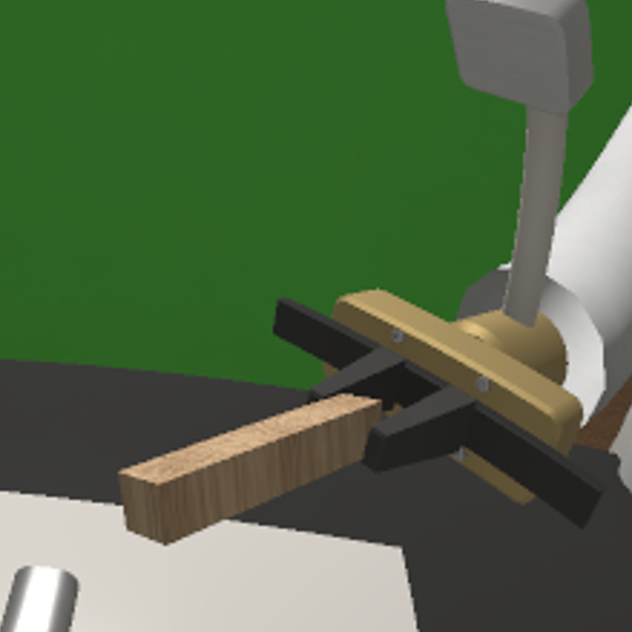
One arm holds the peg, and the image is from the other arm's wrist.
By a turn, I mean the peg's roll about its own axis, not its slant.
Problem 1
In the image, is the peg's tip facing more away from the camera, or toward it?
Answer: Toward
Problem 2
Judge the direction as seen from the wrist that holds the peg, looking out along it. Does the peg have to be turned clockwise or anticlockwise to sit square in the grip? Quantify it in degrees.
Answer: Anticlockwise, 20 deg
